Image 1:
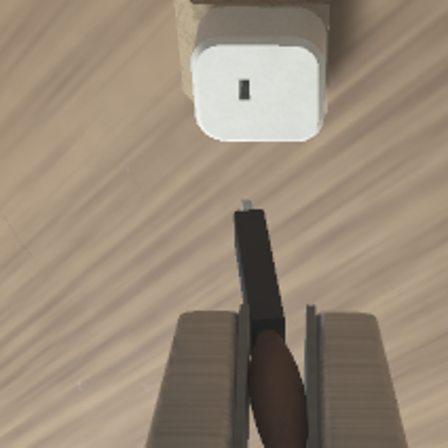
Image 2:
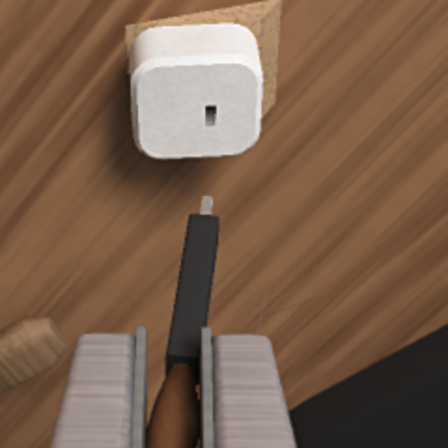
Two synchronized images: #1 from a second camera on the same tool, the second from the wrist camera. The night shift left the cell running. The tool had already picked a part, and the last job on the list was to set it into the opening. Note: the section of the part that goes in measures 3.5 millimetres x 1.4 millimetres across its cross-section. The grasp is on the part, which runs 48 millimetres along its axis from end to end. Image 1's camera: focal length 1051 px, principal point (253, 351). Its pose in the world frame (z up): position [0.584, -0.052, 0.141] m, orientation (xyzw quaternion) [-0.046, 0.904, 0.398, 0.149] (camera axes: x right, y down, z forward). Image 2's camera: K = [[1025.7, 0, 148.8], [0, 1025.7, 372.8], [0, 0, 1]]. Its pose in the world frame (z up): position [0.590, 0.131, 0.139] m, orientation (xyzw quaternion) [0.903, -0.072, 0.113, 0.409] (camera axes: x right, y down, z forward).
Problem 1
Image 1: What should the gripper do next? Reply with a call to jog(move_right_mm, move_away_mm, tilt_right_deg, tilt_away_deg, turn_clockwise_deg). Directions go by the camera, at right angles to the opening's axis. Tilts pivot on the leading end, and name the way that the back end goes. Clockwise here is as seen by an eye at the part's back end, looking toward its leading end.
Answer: jog(-2.5, -2.6, -9, 8, -2)

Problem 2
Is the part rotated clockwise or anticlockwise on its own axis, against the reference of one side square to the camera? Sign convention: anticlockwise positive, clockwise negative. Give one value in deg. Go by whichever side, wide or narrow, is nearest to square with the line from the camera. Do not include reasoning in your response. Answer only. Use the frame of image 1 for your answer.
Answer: -7
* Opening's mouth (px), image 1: (244, 90)
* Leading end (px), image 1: (246, 209)
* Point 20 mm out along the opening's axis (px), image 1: (232, 172)
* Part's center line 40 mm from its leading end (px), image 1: (280, 412)
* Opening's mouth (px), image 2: (210, 116)
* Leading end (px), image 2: (207, 205)
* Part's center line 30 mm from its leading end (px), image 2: (179, 386)
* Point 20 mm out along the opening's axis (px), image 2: (220, 199)
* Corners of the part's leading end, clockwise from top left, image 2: (202, 195), (212, 196), (212, 214), (202, 213)
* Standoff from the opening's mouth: 24 mm
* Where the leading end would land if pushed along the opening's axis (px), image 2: (196, 100)
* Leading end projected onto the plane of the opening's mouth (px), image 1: (258, 106)

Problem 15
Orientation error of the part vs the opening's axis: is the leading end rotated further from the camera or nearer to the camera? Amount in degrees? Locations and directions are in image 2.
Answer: Nearer, 5 deg

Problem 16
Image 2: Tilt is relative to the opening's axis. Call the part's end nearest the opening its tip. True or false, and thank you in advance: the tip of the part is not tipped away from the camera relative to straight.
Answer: True
